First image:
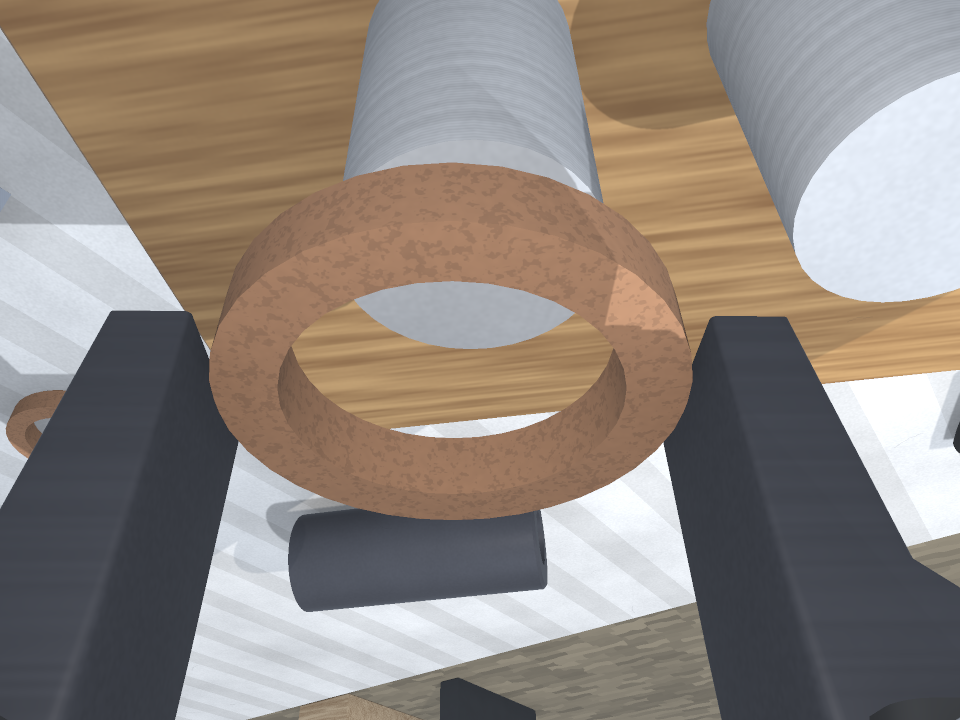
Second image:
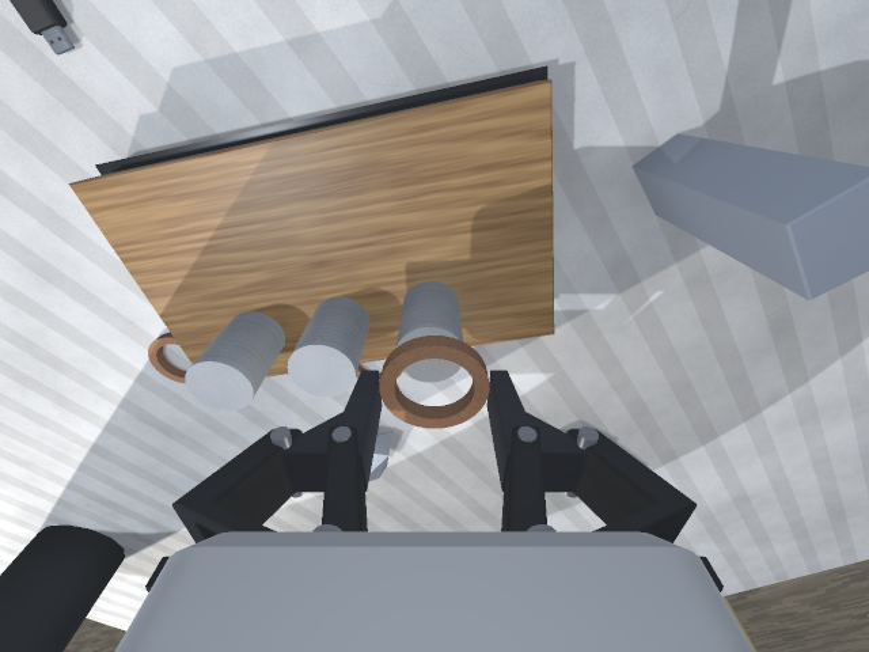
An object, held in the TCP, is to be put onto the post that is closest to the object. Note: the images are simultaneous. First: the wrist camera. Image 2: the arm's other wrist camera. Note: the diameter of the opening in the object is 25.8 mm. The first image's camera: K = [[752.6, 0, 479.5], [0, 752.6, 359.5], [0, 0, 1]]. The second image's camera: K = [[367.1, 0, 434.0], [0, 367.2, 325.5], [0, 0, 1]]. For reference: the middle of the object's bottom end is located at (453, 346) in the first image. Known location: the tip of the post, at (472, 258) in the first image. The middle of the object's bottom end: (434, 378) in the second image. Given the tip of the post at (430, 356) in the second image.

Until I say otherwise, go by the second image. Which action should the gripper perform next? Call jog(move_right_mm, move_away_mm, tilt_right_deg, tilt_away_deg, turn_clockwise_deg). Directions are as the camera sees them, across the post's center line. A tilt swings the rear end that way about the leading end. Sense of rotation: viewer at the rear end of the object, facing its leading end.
jog(-1.6, -0.7, 0, 0, 0)

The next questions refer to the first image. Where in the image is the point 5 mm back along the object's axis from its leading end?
(453, 396)

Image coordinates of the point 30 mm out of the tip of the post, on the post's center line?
(476, 570)

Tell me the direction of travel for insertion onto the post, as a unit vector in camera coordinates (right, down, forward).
[-0.02, -0.76, 0.65]

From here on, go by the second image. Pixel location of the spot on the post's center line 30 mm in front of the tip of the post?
(428, 418)

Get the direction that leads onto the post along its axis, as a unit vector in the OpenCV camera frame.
[0.00, -0.54, 0.84]

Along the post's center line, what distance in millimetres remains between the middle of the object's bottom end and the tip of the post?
11.3 mm

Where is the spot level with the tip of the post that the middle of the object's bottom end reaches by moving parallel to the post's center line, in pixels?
(434, 357)

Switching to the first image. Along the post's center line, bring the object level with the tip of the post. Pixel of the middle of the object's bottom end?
(454, 252)

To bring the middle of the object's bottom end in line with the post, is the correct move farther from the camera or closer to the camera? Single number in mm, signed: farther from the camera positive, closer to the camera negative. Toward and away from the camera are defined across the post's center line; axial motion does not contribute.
0.8

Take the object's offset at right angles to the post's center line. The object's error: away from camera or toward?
Toward the camera.
